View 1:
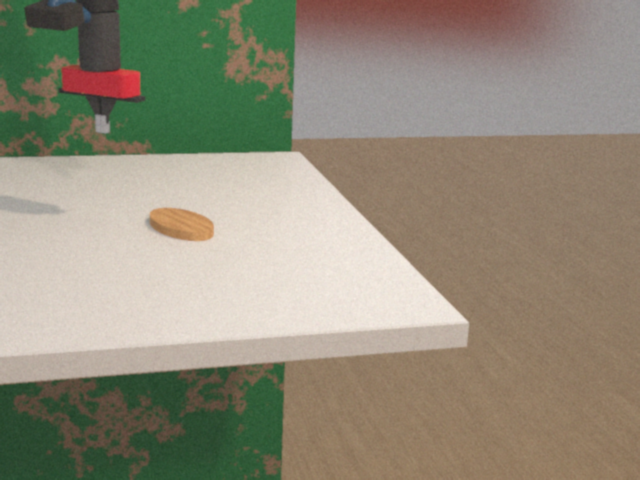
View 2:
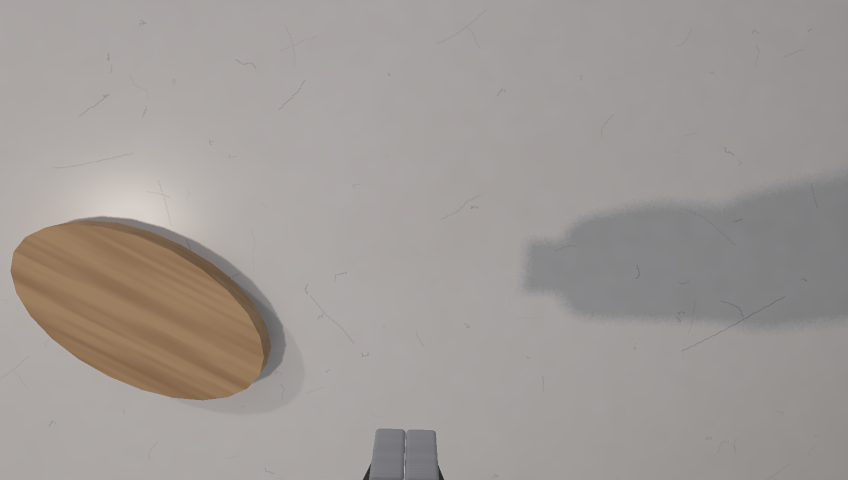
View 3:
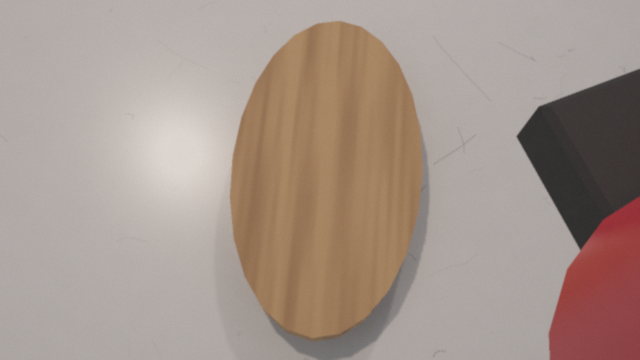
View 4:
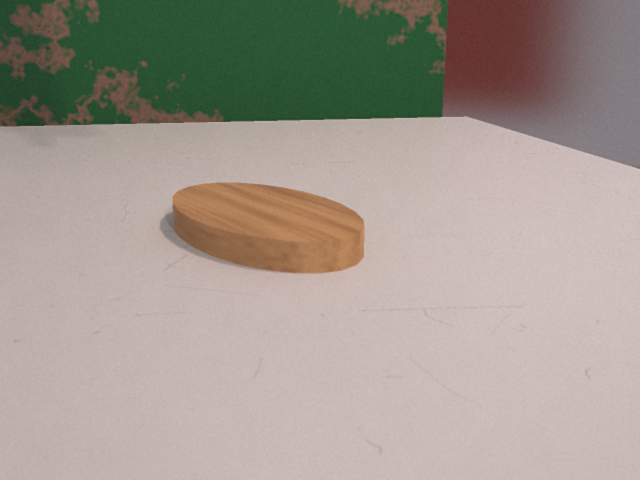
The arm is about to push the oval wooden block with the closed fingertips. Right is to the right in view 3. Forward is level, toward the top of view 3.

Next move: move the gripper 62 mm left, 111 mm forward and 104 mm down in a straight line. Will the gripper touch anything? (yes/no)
yes
